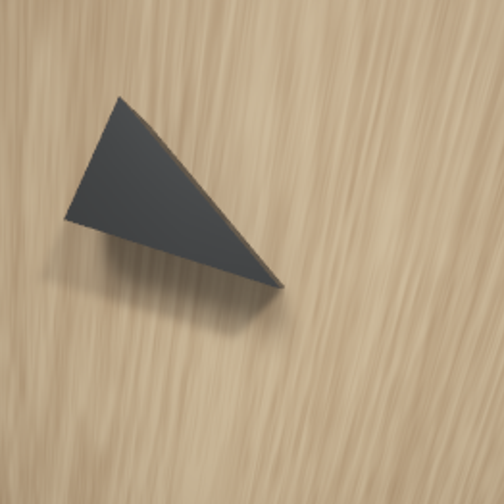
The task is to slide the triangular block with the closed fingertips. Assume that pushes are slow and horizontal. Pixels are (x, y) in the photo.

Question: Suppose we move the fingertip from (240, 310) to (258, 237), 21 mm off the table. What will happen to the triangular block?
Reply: It slides, and turns counterclockwise by about 30° (seen from above).
